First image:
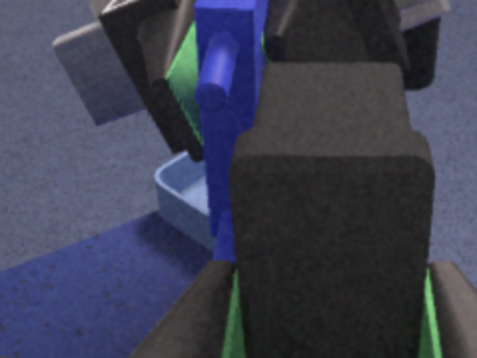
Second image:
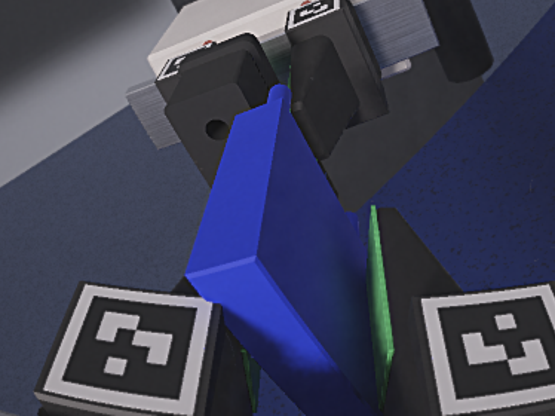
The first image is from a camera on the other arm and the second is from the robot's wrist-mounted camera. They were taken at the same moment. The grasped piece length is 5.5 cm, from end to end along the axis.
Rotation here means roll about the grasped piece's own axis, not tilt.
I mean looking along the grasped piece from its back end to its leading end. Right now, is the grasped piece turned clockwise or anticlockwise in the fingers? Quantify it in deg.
25° anticlockwise
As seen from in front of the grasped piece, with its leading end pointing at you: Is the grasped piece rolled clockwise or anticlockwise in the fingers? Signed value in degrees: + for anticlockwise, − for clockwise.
-25
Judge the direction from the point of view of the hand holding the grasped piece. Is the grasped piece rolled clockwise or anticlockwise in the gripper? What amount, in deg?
25° anticlockwise
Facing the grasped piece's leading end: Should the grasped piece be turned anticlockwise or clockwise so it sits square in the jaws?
Anticlockwise
